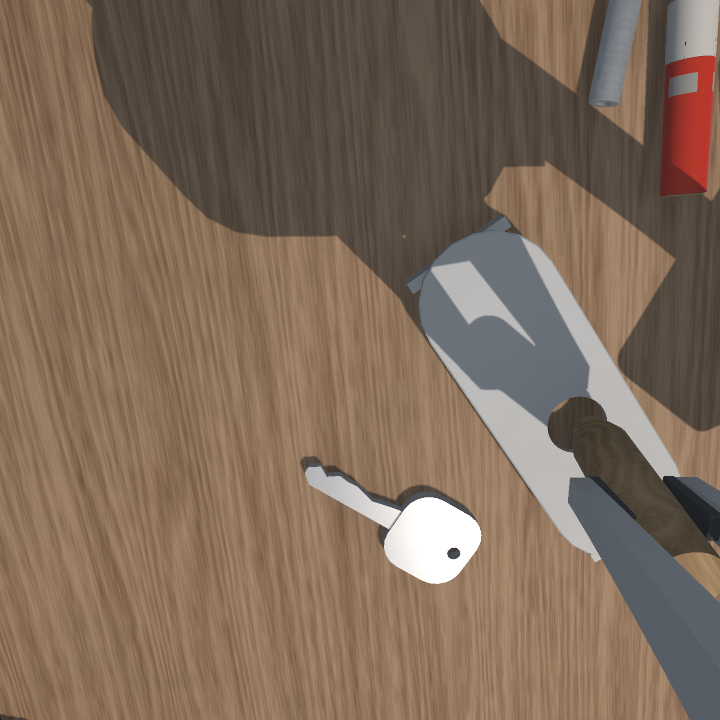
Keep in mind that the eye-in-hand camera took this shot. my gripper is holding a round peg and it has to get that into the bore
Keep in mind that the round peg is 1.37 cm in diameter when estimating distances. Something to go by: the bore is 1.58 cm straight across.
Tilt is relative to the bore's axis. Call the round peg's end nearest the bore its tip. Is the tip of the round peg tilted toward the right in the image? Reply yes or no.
yes

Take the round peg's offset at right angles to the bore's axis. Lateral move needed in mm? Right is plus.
-2 mm

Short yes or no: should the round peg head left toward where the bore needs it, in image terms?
Yes

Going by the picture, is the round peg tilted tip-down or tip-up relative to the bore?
tip-up

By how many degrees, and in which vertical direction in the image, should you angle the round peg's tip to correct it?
11° down

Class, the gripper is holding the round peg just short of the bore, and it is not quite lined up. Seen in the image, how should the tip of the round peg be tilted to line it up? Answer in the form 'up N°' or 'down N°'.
down 11°
